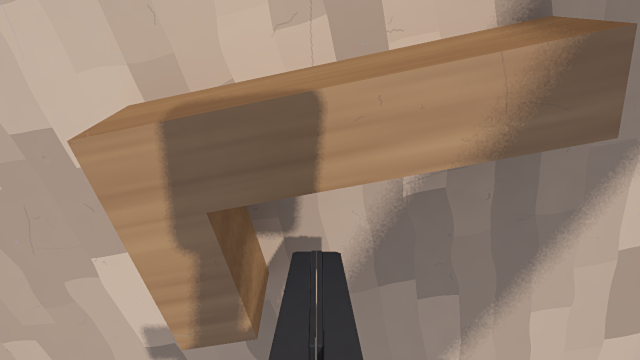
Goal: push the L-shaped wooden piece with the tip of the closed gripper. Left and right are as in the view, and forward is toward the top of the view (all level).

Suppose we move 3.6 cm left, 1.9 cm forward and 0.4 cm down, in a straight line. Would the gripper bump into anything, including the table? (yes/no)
yes

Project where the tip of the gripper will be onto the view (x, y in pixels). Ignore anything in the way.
[189, 195]
